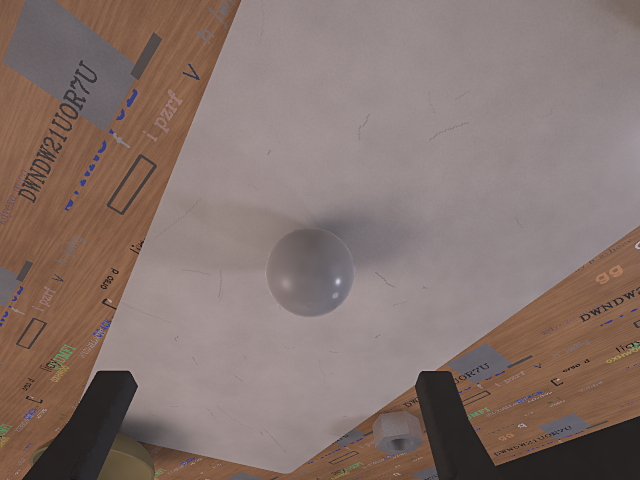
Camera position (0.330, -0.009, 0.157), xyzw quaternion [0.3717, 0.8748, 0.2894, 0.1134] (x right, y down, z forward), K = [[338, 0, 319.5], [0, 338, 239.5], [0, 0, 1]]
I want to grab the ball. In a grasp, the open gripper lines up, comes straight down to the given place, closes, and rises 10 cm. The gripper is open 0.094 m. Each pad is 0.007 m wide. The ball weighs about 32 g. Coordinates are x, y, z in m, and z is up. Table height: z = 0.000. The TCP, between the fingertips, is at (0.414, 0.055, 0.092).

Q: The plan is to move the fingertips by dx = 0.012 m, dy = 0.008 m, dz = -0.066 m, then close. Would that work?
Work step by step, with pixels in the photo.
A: Open fingertips: (193, 276) and (374, 278)
Their height above the table: 0.026 m
Way in: clear.
The fingers overlap it by 0.020 m from their tips.
Width at the pads: 0.045 m
Once gripped, the pads press on it about 10° from head-on.
Weight: about 32 g
Center of mass: (310, 271), 0.001 m horizontally from the middle of where it's gripped
The pads can hold that.
Answer: Yes
